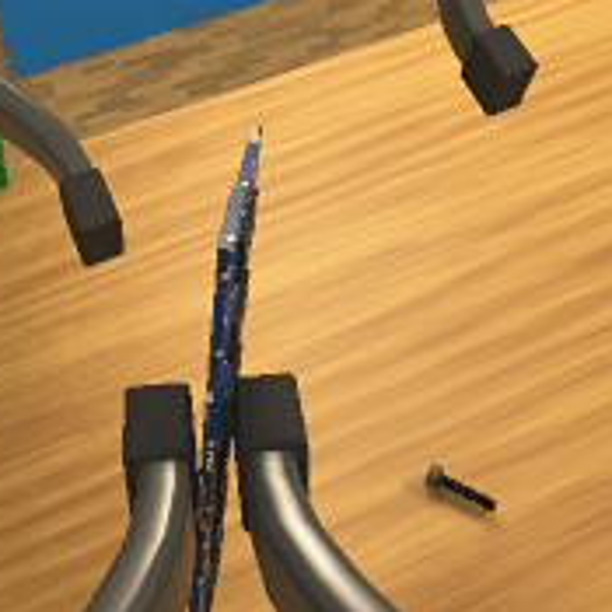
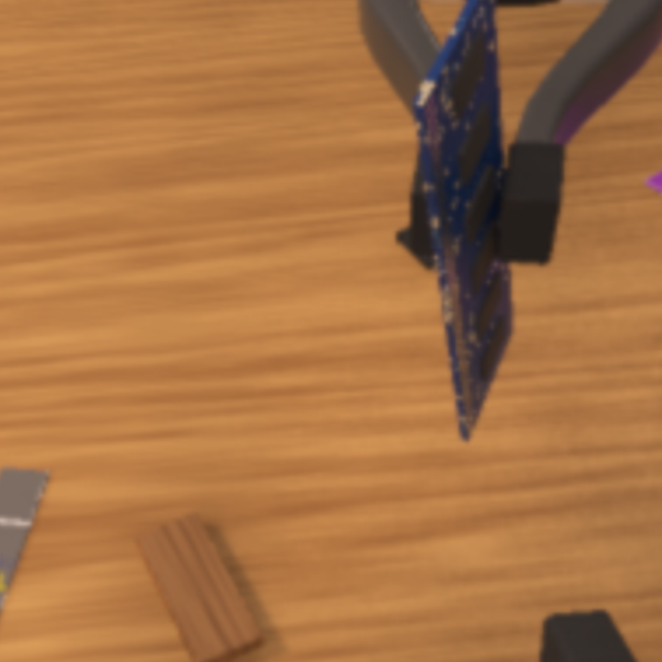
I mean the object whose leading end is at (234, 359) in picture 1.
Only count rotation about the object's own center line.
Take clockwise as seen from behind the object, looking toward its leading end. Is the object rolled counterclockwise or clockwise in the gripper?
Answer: clockwise
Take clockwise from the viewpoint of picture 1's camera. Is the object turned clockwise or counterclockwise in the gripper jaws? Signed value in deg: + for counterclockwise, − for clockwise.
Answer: -7
